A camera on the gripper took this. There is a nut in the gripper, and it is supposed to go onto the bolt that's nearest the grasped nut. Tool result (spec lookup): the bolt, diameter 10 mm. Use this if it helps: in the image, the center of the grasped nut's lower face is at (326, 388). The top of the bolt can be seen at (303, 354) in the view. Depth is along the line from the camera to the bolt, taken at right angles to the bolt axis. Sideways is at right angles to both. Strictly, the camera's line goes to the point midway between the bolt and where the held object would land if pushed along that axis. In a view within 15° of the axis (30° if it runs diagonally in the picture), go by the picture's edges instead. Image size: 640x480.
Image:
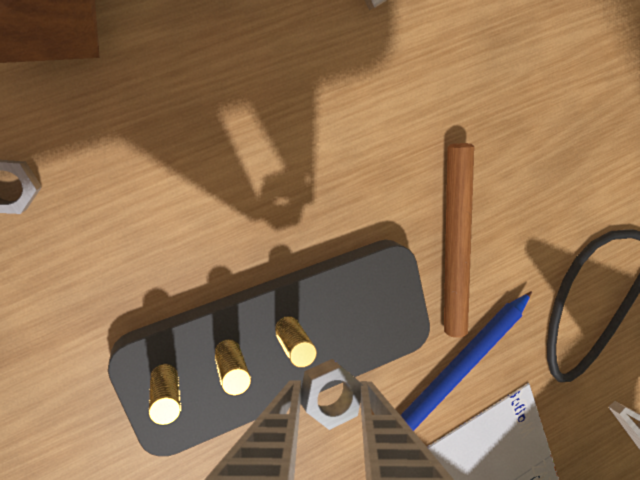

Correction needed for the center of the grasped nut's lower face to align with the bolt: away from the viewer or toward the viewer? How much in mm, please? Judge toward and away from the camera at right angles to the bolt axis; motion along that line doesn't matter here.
toward, 0.4 mm

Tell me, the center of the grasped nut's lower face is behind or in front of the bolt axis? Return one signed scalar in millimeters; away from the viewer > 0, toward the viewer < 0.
0.4

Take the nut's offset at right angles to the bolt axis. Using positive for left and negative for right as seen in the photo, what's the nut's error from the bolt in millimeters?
-0.6 mm

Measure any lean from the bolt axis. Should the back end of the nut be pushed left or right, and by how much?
Left, 5°

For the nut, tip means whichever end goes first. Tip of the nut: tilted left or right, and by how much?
Left by 5°

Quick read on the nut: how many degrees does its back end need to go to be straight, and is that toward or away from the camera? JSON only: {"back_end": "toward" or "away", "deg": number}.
{"back_end": "away", "deg": 8}
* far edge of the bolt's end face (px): (309, 364)
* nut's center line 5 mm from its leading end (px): (331, 394)
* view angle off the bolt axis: 31 deg
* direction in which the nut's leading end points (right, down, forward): [-0.31, -0.07, 0.95]
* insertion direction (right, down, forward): [-0.31, -0.23, 0.92]
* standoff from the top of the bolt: 23.3 mm
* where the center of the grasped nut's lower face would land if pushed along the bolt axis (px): (305, 354)
